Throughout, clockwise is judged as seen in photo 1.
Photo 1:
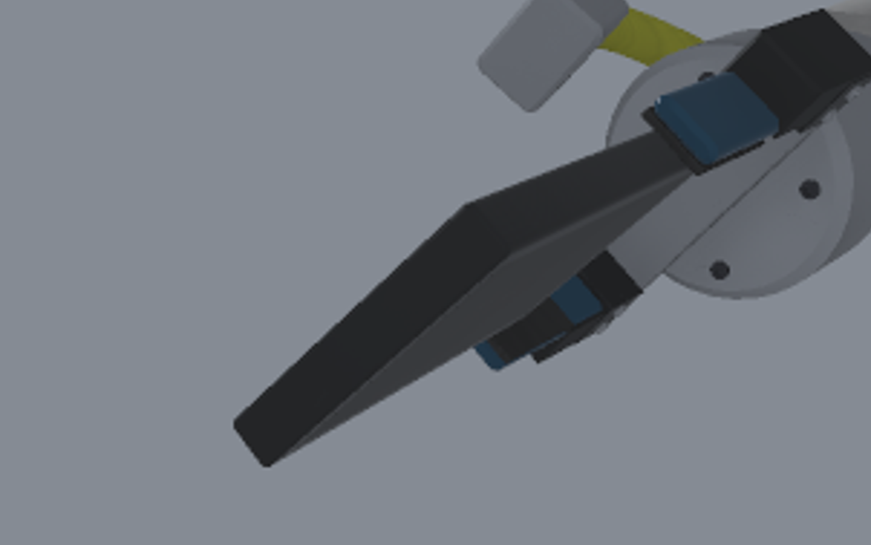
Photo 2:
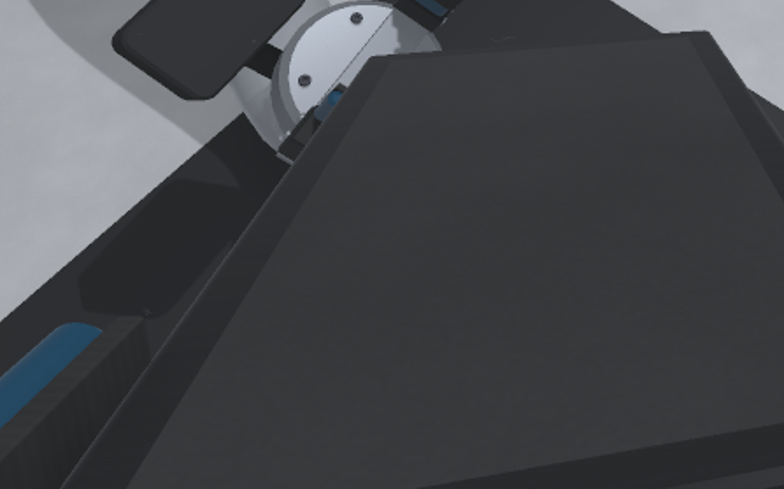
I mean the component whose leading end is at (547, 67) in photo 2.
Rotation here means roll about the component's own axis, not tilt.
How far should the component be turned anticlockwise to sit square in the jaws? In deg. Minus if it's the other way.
3

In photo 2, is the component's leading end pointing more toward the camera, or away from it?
Away
